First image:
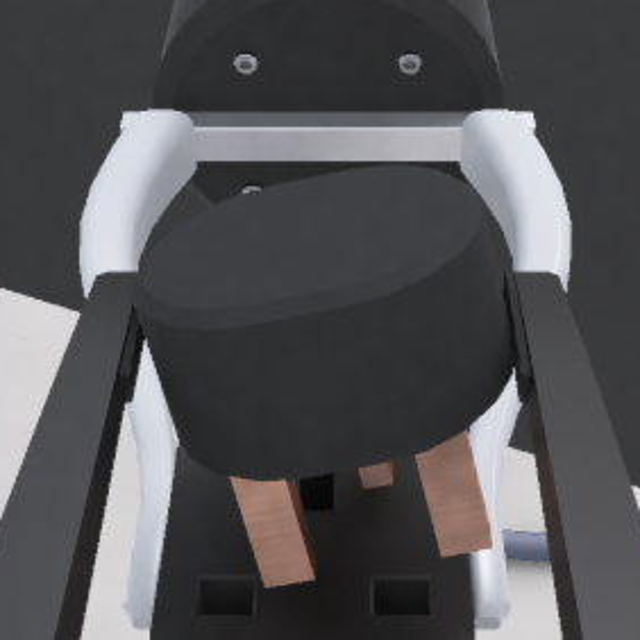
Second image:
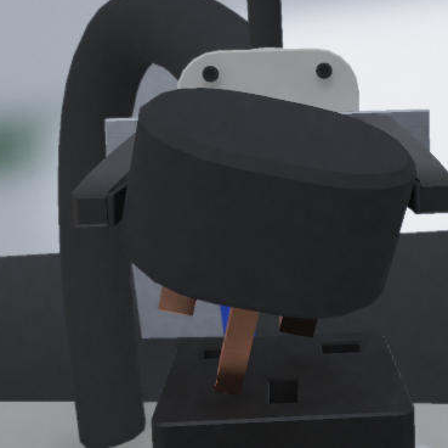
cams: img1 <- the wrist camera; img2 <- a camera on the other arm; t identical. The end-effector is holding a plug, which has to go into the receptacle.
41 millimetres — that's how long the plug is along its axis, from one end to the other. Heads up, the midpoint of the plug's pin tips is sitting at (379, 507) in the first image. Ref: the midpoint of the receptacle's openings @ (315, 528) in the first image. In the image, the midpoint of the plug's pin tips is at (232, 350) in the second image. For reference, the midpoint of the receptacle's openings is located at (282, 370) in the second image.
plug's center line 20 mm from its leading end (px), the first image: (343, 376)
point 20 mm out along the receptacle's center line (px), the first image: (313, 423)
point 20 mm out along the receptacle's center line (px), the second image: (278, 255)
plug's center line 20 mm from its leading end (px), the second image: (255, 246)
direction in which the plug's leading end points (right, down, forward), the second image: [-0.21, 0.94, 0.28]
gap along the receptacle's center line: 3.9 mm
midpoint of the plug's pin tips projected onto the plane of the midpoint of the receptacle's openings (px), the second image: (233, 373)
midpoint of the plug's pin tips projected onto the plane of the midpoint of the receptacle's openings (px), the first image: (378, 526)
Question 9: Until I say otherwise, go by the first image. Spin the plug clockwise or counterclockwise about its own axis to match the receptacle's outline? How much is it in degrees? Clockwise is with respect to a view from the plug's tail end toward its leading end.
0 degrees
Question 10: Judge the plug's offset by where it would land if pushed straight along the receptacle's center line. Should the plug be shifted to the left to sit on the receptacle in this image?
Yes
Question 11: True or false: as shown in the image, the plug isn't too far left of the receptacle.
True
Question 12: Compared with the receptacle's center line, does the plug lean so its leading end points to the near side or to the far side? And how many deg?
near side, 14 degrees
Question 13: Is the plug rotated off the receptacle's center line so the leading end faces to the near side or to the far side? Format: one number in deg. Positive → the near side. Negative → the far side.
14
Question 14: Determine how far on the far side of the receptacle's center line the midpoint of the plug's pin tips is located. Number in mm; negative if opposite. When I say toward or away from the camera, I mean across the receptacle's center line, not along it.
0.2
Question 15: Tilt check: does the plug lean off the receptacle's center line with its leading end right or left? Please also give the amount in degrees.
right, 13 degrees
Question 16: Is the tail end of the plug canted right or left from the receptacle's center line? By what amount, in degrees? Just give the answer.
left, 13 degrees
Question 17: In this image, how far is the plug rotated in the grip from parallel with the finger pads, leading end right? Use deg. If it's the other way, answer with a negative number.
13
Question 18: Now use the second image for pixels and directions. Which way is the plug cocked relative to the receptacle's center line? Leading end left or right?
left
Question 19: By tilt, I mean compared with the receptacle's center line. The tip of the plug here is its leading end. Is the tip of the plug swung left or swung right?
It's swung left.
